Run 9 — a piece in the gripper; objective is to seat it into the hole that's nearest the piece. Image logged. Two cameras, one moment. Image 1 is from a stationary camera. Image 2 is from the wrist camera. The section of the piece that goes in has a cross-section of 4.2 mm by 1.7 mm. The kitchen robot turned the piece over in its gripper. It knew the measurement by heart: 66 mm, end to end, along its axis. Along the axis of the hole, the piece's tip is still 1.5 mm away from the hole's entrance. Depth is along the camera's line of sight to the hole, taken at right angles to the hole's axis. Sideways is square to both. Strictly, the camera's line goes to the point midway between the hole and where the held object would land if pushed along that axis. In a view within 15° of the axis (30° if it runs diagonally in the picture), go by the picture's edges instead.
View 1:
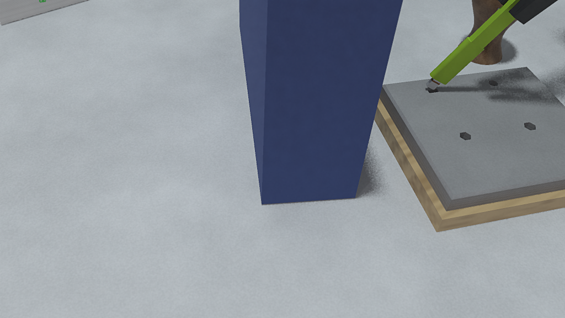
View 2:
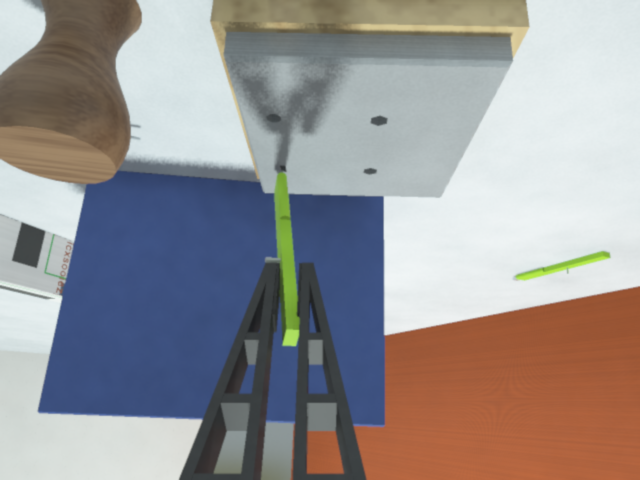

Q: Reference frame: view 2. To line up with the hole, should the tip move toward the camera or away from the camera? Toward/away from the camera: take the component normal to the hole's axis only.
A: Toward

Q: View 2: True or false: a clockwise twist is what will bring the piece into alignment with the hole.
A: False

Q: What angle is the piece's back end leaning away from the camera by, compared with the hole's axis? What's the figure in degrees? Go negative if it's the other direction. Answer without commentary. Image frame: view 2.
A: -28

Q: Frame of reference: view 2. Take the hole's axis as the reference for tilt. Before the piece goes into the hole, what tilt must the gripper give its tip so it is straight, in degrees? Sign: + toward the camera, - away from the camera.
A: +28°

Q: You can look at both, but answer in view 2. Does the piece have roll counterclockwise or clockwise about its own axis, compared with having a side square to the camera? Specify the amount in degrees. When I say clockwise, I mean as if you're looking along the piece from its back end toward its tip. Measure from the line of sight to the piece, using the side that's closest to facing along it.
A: Hard to tell from this view: probably between 43° clockwise and 5° clockwise. A closer look or another angle would help.

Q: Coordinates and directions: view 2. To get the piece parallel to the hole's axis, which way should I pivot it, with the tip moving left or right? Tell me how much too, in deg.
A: 5° right

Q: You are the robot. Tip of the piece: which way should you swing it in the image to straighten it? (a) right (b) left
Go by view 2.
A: a
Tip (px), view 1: [429, 86]
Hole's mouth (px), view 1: [433, 90]
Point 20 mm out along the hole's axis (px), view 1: [446, 52]
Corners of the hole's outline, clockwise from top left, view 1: [427, 90], [436, 89], [438, 91], [429, 92]
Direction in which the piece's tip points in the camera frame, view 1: [-0.52, 0.57, 0.64]
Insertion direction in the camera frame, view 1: [-0.05, 0.69, 0.72]
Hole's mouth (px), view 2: [283, 169]
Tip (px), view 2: [279, 175]
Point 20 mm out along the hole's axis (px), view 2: [279, 225]
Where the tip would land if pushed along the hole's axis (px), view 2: [280, 171]
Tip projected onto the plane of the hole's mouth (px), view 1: [428, 89]

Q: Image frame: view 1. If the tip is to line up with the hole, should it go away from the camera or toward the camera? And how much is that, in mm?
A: 0.0 mm
